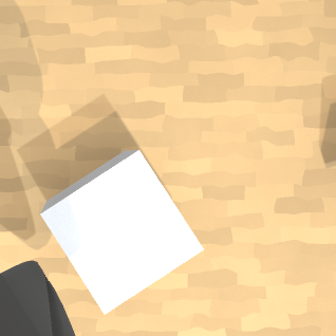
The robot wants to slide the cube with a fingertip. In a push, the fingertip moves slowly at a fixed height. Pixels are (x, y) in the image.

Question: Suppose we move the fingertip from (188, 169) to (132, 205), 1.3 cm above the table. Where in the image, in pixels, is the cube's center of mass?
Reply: (115, 222)

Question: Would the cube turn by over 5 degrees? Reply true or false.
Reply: false
